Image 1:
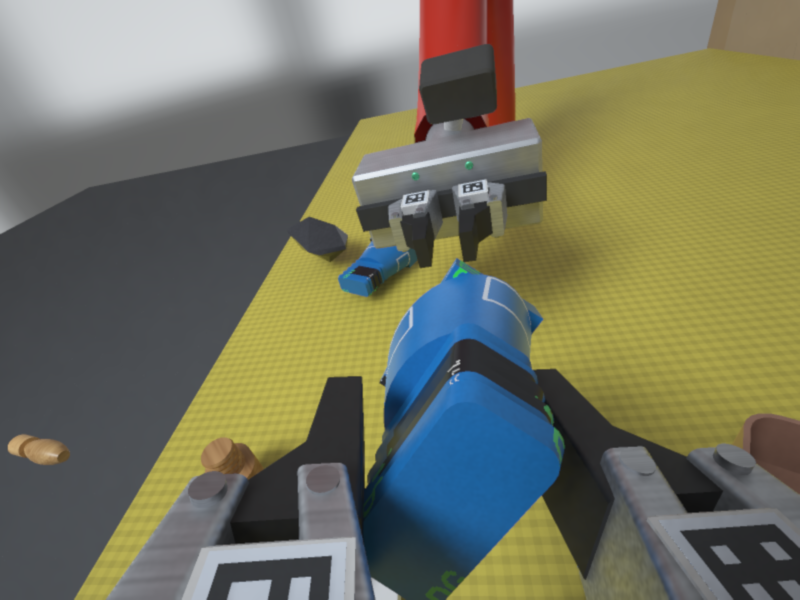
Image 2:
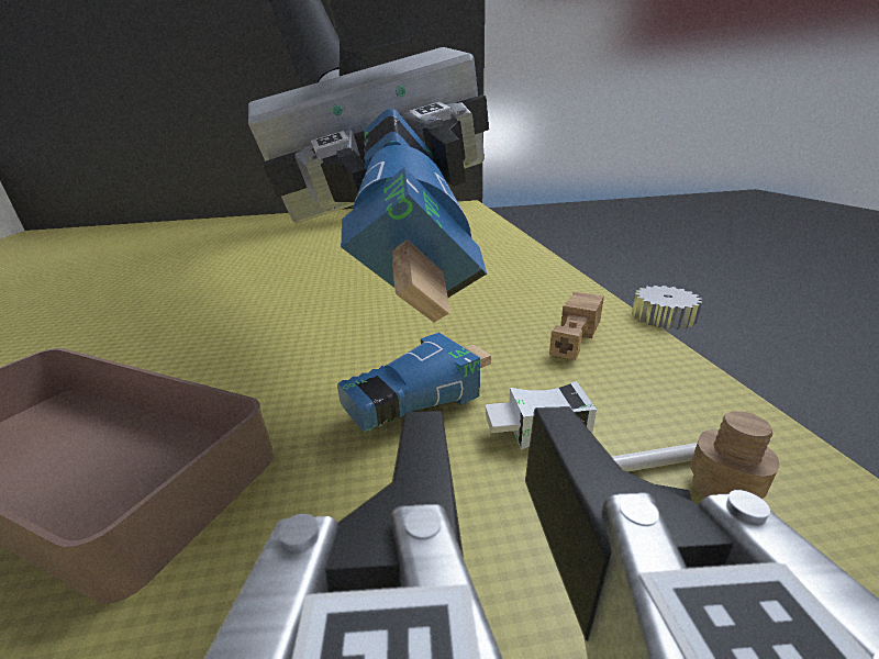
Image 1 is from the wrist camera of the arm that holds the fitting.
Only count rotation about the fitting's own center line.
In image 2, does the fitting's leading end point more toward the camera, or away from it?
Toward

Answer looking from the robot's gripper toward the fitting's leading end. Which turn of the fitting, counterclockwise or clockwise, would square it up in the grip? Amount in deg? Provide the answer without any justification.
Counterclockwise, 30.8 degrees
